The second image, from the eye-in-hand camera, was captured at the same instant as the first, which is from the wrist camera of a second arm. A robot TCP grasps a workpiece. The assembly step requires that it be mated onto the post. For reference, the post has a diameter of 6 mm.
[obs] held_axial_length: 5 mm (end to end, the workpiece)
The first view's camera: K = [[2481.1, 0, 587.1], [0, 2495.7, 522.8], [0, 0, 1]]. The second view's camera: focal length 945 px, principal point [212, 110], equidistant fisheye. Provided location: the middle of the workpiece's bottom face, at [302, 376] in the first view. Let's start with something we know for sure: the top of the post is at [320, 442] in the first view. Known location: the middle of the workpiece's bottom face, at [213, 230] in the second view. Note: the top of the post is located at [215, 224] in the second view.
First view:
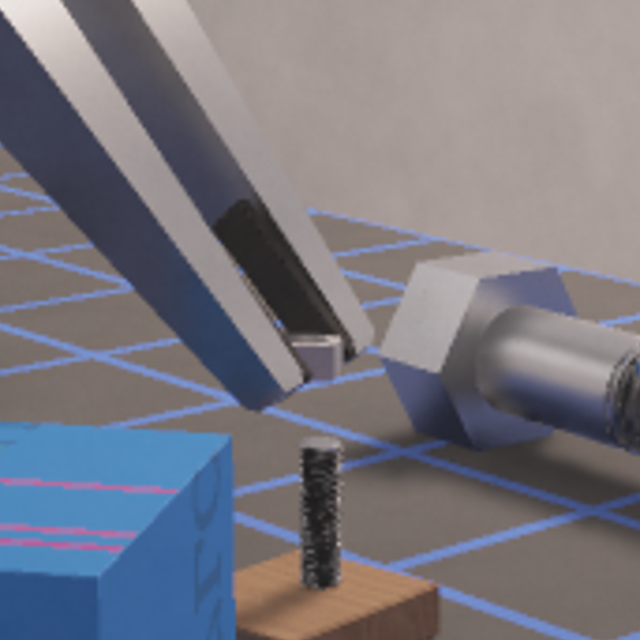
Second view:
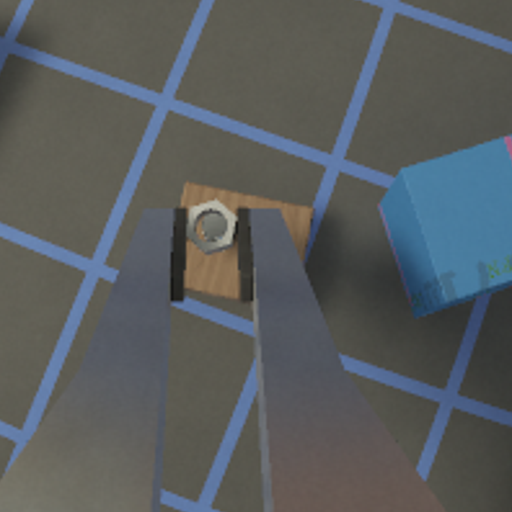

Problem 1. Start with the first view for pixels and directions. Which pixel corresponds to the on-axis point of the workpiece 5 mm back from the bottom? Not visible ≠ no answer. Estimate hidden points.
[303, 339]

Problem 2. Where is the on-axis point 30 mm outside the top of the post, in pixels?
[319, 224]

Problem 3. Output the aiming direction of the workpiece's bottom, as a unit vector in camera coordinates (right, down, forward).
[-0.05, 0.97, 0.25]

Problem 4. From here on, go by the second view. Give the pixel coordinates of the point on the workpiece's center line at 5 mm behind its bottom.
[210, 225]

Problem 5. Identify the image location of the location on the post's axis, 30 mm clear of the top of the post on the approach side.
[207, 196]

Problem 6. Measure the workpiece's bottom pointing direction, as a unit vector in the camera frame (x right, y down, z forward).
[0.11, 0.30, 0.95]

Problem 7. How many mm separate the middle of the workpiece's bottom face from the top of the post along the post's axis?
8.9 mm

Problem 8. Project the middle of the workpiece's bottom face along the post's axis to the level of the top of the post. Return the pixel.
[215, 237]

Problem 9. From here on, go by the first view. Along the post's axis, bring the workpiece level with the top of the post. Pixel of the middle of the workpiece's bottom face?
[303, 439]

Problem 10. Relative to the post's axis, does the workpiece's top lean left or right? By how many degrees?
Right, 2 degrees

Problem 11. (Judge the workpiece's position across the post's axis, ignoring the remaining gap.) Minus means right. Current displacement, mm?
2.4 mm

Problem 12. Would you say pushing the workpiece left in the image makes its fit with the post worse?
Yes
